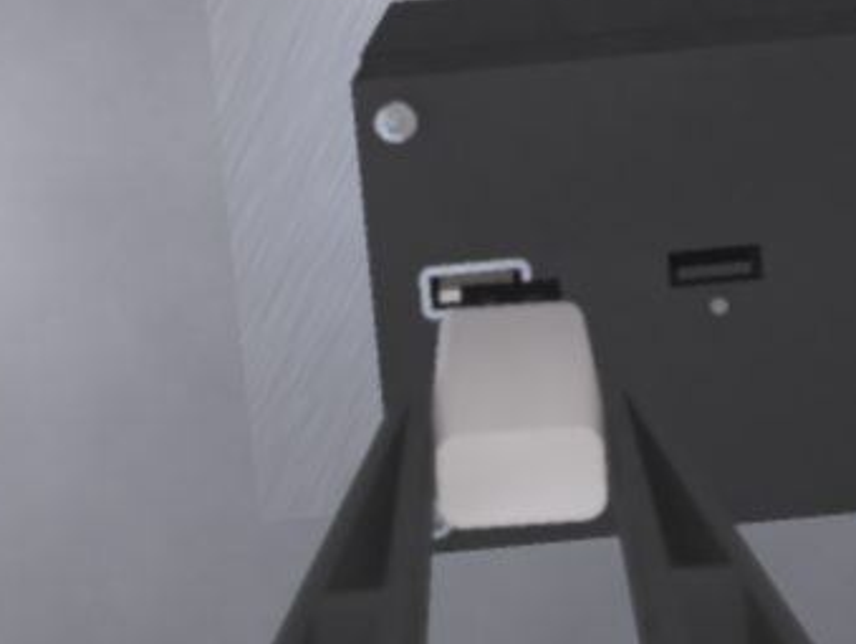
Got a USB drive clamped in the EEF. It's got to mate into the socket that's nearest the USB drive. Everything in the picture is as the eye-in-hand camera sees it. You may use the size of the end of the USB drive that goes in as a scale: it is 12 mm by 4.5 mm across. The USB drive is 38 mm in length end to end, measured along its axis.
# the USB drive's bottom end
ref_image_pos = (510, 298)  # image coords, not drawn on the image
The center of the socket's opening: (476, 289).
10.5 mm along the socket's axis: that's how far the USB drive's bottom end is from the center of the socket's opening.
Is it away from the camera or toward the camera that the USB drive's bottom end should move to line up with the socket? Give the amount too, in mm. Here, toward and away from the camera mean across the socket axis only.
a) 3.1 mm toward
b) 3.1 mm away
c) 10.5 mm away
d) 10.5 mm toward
b
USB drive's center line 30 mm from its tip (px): (518, 429)
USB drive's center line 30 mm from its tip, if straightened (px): (519, 437)
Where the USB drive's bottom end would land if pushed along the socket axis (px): (508, 264)
